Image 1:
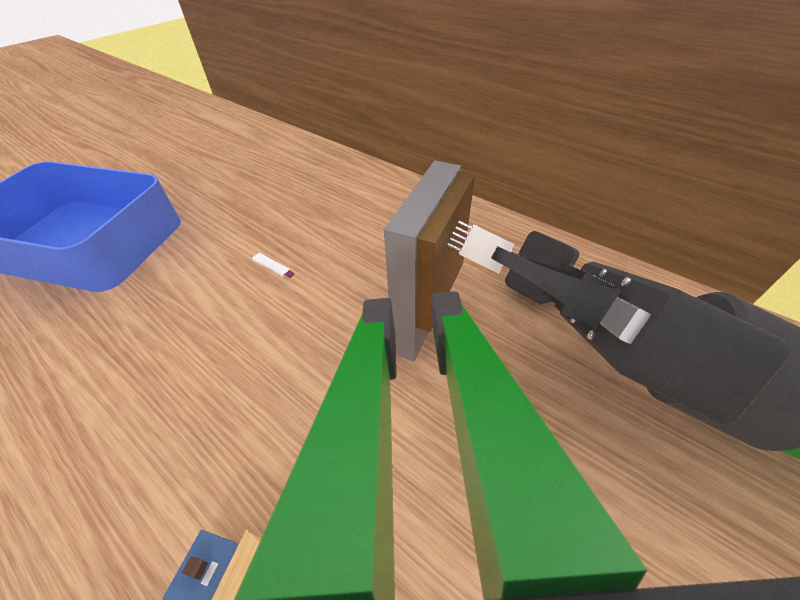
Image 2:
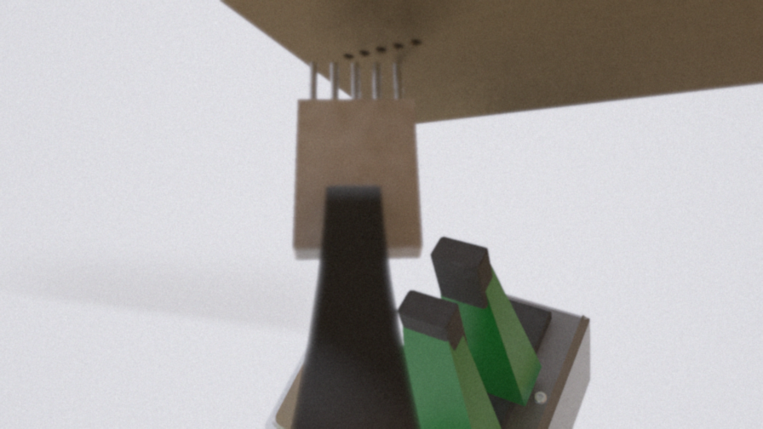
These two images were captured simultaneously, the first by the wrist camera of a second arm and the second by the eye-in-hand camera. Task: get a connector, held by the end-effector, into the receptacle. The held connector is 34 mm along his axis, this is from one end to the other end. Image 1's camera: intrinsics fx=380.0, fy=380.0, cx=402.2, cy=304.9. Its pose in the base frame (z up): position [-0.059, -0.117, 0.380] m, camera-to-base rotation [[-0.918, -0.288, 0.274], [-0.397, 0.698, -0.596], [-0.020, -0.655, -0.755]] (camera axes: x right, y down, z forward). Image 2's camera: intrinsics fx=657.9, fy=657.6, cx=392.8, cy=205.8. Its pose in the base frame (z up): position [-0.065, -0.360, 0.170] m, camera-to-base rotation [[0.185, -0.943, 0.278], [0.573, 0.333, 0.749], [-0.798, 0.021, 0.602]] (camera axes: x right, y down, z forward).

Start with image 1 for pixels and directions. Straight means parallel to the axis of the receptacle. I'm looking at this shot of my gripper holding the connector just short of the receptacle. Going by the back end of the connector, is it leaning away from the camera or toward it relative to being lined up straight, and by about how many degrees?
Away from the camera, 11°

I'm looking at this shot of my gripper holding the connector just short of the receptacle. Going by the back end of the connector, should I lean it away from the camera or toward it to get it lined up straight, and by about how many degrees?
Toward the camera, 11°

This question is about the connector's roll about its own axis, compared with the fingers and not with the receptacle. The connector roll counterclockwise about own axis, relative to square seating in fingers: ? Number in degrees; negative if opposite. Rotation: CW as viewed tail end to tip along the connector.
0

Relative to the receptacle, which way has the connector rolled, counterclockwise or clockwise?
clockwise

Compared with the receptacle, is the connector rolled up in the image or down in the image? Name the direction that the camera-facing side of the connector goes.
up

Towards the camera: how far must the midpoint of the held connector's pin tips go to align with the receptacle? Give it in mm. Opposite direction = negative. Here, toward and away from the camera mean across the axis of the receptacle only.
-3

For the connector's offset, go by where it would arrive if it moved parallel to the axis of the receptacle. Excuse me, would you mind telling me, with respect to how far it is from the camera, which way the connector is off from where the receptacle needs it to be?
Too near the camera
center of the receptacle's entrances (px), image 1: (449, 238)
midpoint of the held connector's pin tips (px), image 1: (453, 232)
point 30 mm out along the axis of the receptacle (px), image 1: (499, 251)
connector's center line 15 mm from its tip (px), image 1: (476, 244)
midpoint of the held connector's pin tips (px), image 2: (355, 64)
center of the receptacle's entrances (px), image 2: (381, 50)
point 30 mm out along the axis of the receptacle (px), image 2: (343, 224)
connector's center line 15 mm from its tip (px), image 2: (356, 140)
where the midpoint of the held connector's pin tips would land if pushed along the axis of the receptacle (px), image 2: (357, 54)
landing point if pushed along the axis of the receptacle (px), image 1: (450, 232)

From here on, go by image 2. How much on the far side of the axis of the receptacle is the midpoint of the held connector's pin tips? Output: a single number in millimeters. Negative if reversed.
3

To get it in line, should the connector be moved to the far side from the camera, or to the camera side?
To the camera side, 3 mm.

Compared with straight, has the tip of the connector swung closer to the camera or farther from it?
farther
